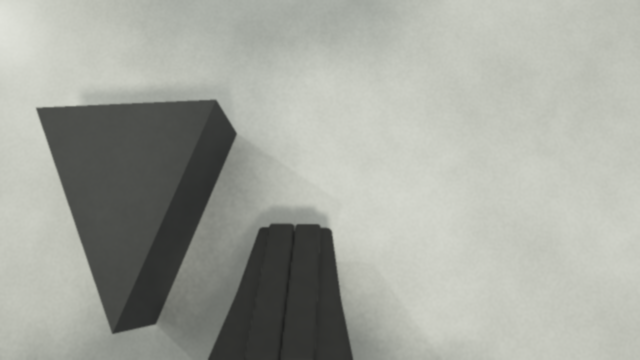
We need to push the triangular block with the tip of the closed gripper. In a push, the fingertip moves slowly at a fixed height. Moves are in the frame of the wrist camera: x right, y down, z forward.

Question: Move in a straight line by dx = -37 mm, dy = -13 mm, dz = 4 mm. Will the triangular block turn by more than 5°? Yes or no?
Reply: No

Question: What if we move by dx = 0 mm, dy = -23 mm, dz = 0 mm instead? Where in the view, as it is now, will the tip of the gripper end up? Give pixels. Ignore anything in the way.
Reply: (295, 158)
